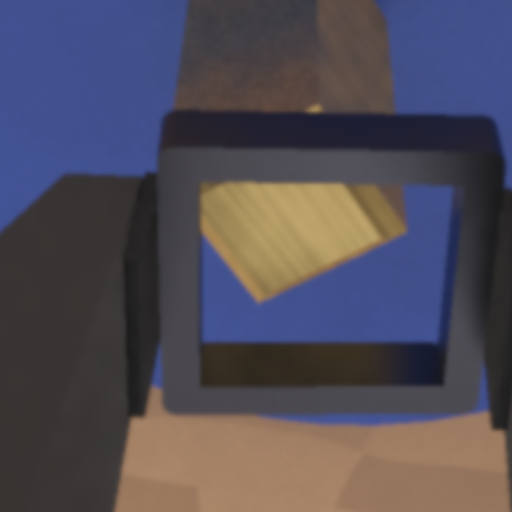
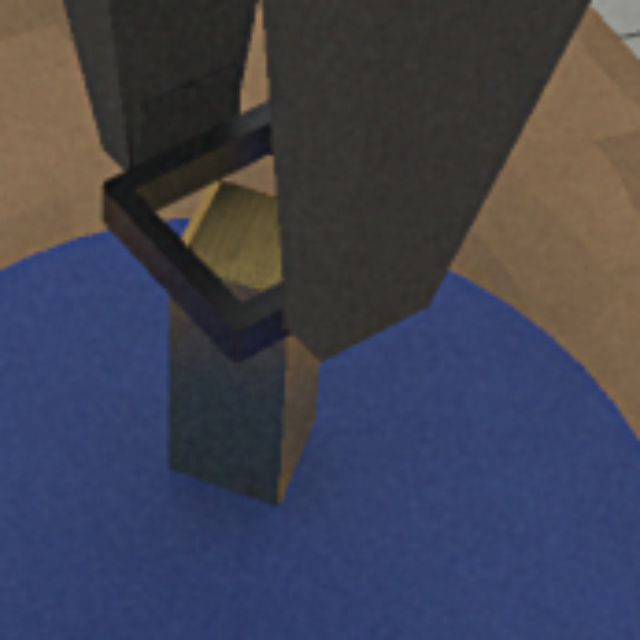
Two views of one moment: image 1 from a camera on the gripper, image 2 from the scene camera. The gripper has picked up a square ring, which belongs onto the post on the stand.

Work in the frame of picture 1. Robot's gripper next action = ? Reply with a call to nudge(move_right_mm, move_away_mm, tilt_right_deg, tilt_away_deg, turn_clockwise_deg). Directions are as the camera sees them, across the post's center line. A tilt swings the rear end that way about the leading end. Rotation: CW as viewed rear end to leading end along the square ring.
nudge(-3.8, -2.3, -1, 1, -33)
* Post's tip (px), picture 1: [287, 219]
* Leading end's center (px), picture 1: [325, 247]
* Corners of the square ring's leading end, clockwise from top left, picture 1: [160, 107], [498, 113], [469, 369], [166, 370]
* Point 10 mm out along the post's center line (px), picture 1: [286, 282]
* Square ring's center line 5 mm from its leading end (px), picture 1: [327, 278]
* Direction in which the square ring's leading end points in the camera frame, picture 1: [-0.09, -0.53, 0.84]
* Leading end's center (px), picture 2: [255, 241]
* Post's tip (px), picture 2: [250, 226]
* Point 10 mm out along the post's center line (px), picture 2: [252, 175]
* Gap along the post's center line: 1.6 mm
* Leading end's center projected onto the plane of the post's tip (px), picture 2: [255, 249]
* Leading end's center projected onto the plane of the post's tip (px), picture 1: [325, 238]
